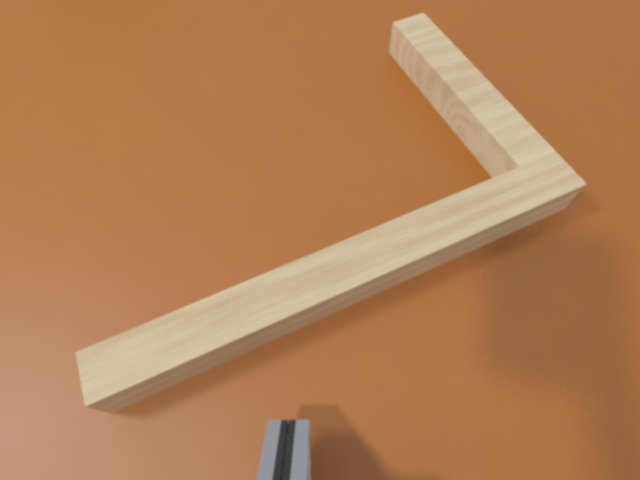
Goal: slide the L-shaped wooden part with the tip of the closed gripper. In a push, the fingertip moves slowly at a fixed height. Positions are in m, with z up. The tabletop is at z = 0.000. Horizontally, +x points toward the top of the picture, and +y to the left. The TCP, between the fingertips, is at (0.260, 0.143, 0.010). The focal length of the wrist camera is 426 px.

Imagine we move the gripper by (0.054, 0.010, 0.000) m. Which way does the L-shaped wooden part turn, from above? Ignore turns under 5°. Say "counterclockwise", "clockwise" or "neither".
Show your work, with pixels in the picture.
The push goes from (290, 450) to (263, 263).
In the picture, it goes mostly up.
The center of mass is at (396, 199). Projected to the push's height, it's at (397, 195).
The push's line passes left of the center of mass.
Pushing up, left of the center of mass, turns it clockwise.
Answer: clockwise

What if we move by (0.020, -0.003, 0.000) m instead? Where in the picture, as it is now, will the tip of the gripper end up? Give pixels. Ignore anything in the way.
(303, 372)

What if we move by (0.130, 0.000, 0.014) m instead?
(298, 65)

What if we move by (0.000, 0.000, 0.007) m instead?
(287, 449)

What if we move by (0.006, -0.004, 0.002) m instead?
(305, 425)
